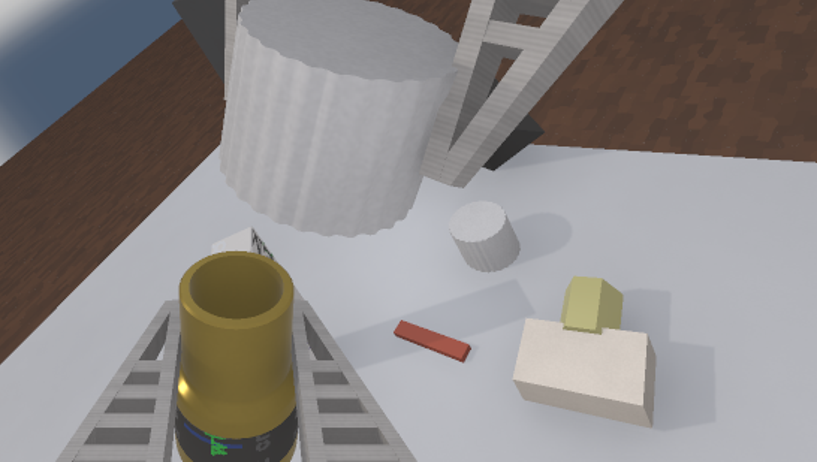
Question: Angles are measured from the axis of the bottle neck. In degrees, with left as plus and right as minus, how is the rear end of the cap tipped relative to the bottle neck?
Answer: -8°
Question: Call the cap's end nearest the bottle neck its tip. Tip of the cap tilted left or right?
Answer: Left
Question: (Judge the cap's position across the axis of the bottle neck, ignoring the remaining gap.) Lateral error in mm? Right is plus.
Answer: 12.0 mm
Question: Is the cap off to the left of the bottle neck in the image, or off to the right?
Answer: It's off to the right.
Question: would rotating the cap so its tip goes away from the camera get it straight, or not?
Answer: no
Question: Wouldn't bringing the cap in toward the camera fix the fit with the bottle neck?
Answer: No
